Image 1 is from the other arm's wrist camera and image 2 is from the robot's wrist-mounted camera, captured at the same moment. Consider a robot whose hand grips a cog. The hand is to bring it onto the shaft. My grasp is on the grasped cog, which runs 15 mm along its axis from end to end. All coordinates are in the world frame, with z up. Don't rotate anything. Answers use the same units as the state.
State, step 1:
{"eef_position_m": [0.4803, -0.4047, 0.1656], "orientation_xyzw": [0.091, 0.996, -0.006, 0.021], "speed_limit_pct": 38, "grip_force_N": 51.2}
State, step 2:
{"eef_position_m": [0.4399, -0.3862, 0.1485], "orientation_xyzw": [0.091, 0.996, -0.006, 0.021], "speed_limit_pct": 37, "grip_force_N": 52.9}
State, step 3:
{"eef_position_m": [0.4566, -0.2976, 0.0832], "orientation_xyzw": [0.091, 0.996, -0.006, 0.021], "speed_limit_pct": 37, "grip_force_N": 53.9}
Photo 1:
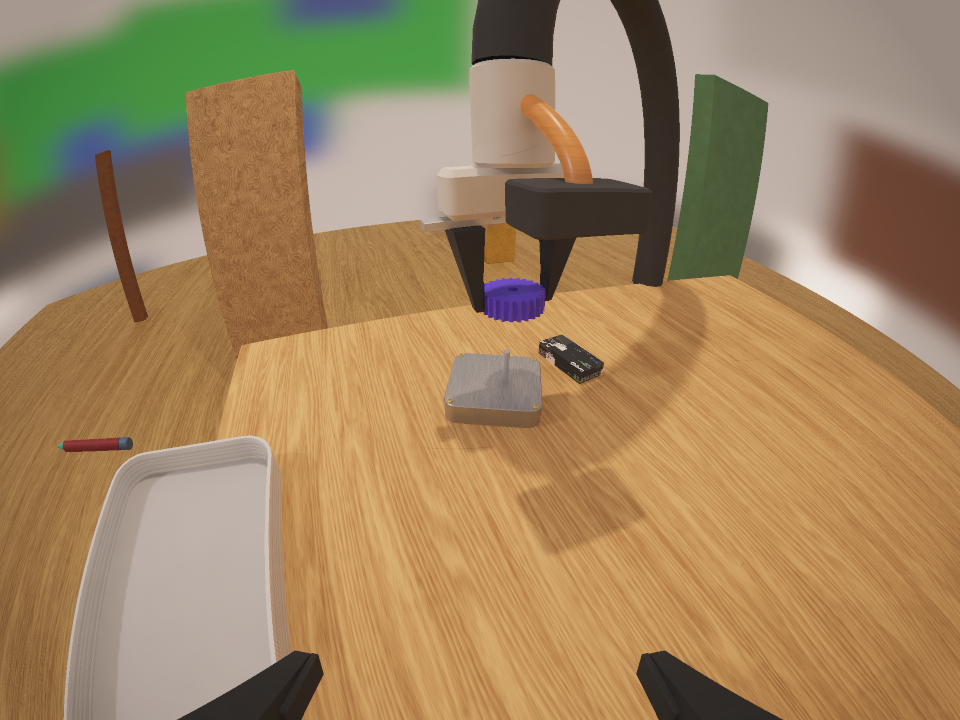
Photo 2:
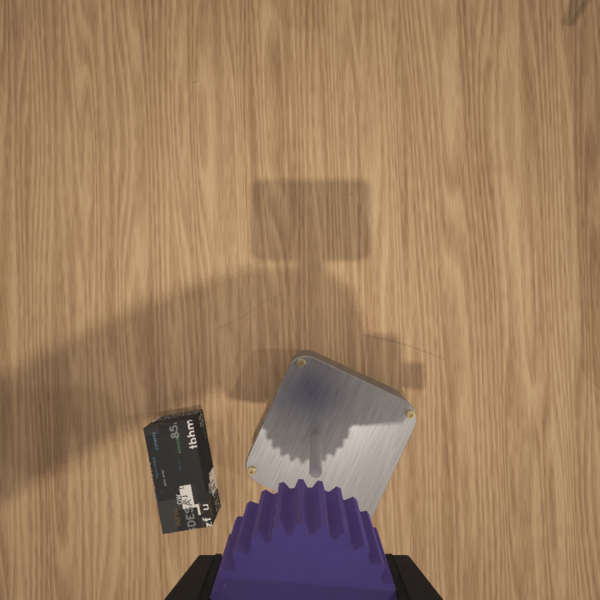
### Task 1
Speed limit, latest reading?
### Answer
37%

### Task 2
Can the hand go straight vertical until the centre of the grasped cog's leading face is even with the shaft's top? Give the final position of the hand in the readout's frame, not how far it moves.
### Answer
[0.4566, -0.2976, 0.0466]
